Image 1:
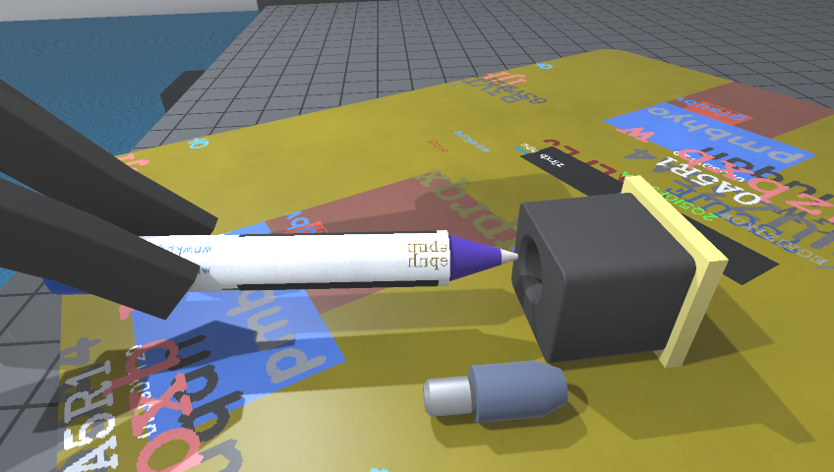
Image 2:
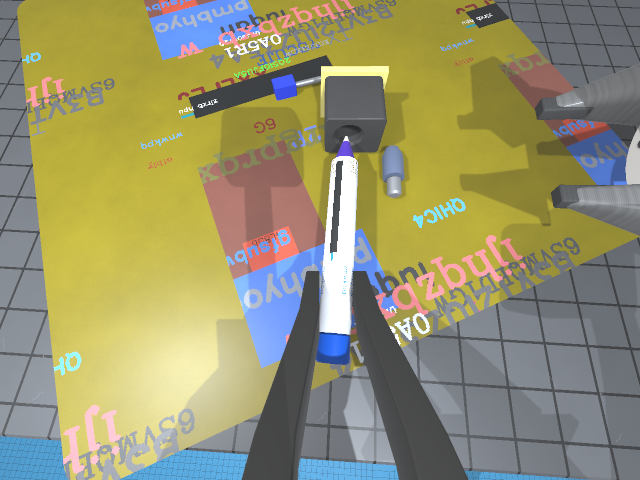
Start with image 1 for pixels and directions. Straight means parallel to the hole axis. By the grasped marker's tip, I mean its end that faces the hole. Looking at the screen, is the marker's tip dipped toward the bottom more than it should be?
Yes

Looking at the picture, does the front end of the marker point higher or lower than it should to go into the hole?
lower

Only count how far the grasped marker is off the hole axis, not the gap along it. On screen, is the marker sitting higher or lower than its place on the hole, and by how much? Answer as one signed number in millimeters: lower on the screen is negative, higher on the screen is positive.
+4 mm

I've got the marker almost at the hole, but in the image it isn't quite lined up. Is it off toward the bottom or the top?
top

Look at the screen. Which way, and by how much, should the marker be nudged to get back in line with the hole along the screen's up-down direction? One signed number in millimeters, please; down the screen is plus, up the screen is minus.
+4 mm

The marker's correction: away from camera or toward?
Away from the camera.

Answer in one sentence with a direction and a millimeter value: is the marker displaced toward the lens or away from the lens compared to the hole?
It is displaced 1 mm toward the lens.

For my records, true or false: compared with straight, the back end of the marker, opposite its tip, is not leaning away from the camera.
False
